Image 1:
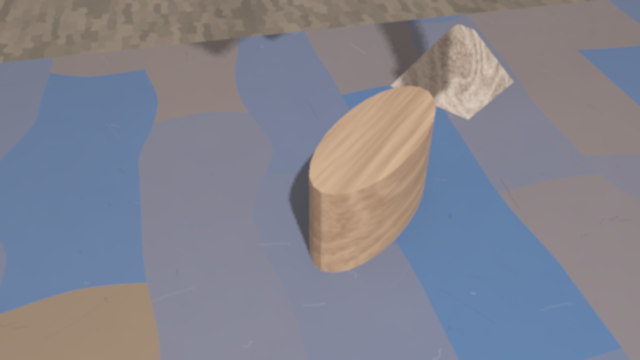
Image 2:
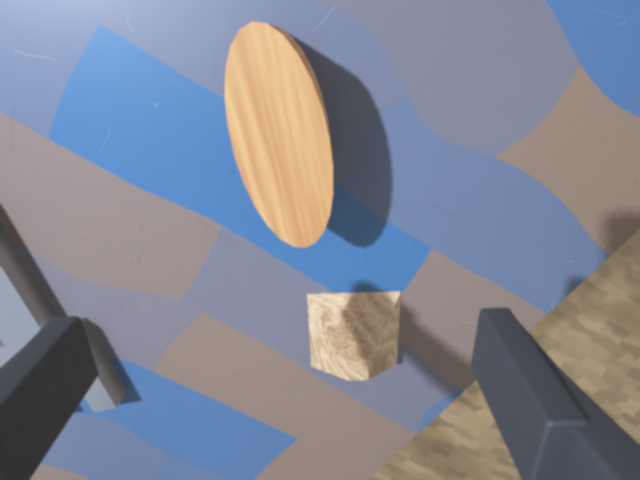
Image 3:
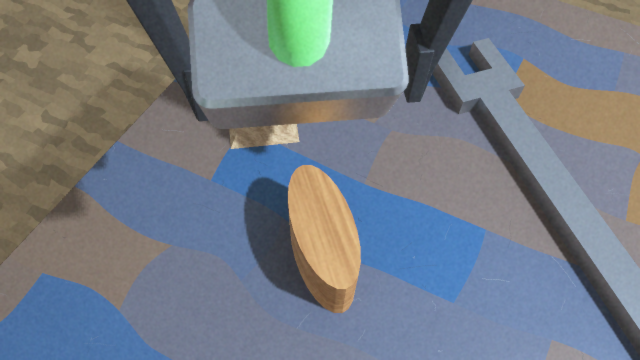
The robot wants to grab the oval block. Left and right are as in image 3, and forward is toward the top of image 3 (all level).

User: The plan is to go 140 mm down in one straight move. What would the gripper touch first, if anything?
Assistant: The table
